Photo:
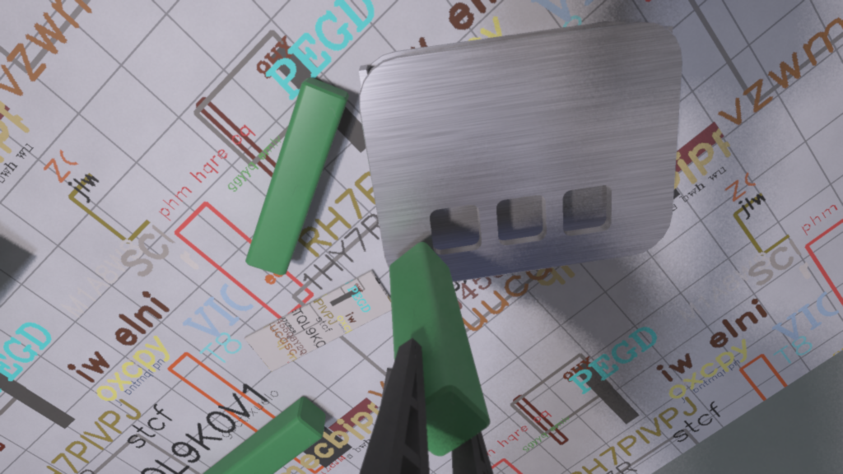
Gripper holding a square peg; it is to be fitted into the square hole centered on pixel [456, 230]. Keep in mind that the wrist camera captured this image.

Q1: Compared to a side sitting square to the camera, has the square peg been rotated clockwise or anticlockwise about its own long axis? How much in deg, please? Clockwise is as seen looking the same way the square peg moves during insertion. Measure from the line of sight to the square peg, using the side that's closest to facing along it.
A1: 31° anticlockwise

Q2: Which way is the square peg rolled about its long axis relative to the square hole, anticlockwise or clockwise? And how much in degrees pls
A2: 32° anticlockwise

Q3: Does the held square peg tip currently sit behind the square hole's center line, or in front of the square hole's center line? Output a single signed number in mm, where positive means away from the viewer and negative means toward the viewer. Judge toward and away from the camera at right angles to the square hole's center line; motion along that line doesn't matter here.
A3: 7.7

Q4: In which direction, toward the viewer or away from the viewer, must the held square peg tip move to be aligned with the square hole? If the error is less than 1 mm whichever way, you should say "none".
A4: toward

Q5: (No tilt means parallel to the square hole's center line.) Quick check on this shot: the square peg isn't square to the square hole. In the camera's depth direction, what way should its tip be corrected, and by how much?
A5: Away from the camera, 2°

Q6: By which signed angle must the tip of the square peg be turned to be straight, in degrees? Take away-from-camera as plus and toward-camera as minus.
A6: +2°
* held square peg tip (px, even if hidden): [419, 268]
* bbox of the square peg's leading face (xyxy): [390, 241, 448, 293]
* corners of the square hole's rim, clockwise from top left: [428, 210], [478, 203], [482, 248], [434, 255]
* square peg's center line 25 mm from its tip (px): [424, 299]
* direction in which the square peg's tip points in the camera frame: [-0.07, -0.42, 0.90]
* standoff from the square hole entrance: 11.4 mm
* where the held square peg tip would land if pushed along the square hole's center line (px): [417, 256]
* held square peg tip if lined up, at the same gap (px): [459, 240]
